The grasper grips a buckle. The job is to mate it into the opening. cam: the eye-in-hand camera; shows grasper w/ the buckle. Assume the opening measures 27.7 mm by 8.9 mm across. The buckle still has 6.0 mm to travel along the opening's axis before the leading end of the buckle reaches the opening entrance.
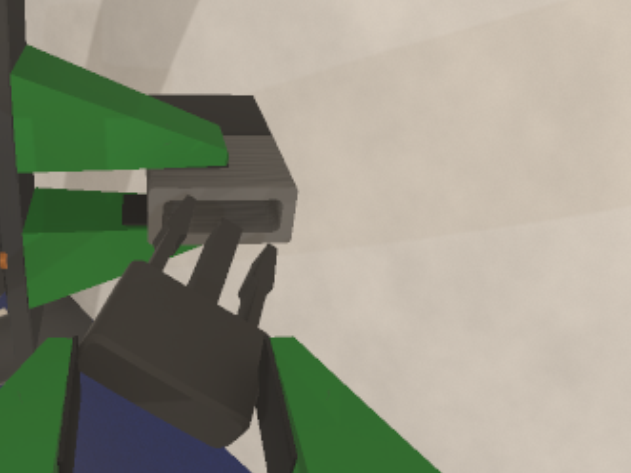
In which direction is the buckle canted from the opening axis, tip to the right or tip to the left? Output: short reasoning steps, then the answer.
Tip at (225, 233)
50 mm back along its center line: (159, 396)
If it were straight, that would be at (260, 403)
The difference has a component of 98.0 px to the left
At about 6.4 px/mm, that's 98.0 / 6.4 = 15.3 mm
Its tail end leans asin(15.3 / 50) = 18° that way, so its tip points to the right
So: right
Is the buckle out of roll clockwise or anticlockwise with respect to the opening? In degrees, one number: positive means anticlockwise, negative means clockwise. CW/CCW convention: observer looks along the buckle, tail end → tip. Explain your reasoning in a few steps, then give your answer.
Across its tip, its midline runs from (179, 205) to (269, 259)
Matched to the opening, that would run from (173, 224) to (277, 241)
So it's rolled about 26° clockwise
So: -26
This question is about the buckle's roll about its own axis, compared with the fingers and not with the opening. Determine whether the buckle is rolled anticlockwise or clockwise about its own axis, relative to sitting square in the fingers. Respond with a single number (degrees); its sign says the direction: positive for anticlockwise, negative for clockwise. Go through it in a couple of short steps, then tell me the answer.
Across its tip, its midline runs from (179, 205) to (269, 259)
Square in the fingers, that would run from (173, 224) to (277, 241)
So it's rolled about 26° clockwise
So: -26
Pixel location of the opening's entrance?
(222, 217)
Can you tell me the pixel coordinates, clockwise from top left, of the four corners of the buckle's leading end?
(187, 194), (278, 248), (260, 270), (172, 217)
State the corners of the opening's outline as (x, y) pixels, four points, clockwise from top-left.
(163, 200), (283, 199), (279, 232), (161, 233)
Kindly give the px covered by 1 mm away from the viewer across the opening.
3.7
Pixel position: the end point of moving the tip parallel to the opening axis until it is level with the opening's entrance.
(221, 218)
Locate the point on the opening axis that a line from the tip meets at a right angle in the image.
(226, 231)
